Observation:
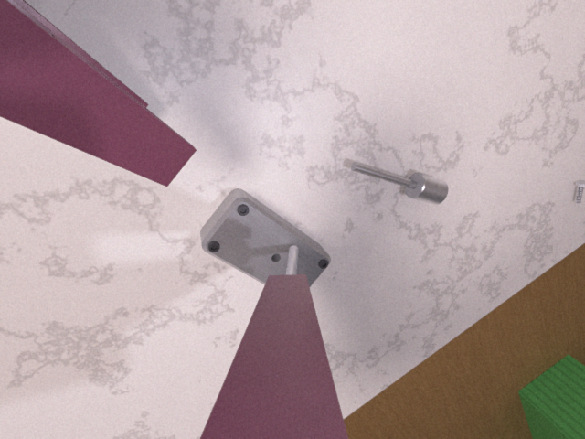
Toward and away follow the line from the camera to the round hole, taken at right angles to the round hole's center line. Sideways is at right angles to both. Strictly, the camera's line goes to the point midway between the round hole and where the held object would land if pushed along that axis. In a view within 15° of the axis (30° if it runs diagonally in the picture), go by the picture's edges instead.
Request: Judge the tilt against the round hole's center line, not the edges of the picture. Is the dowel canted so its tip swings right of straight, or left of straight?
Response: Right
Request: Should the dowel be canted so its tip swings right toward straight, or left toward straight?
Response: Left
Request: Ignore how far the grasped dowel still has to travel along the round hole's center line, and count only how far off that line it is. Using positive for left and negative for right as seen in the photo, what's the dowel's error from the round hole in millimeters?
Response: -10 mm
